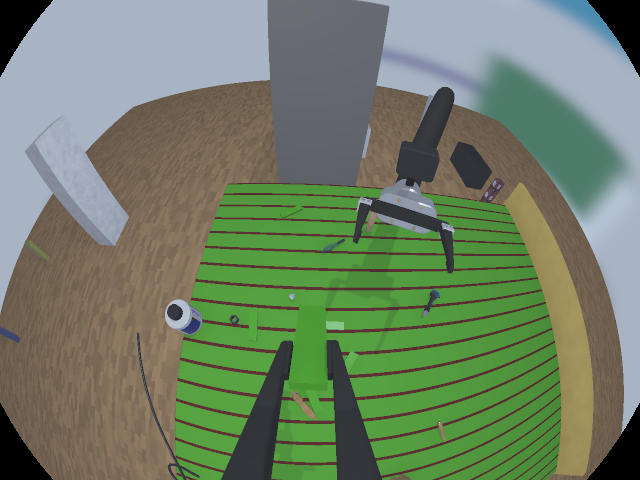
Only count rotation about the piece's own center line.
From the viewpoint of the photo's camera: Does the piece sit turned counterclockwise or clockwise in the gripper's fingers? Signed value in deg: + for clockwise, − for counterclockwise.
5
